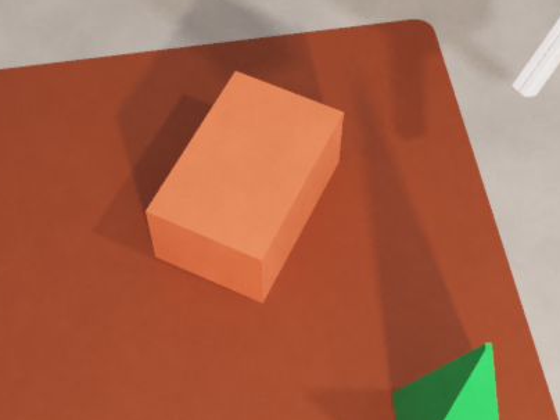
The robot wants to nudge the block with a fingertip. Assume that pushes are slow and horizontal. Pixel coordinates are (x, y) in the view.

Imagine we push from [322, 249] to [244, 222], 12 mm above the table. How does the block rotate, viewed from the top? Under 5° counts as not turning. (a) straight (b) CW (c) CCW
b
